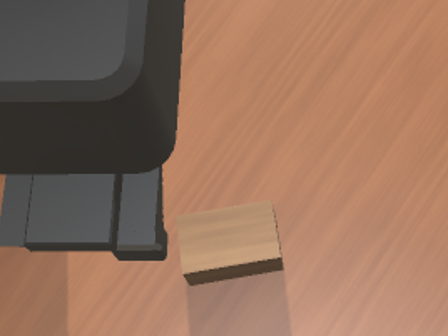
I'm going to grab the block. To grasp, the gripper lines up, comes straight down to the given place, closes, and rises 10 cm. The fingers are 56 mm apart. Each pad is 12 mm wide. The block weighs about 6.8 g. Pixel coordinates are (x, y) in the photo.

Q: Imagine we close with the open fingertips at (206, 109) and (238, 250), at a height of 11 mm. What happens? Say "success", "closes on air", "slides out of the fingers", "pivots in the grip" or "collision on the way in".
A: collision on the way in
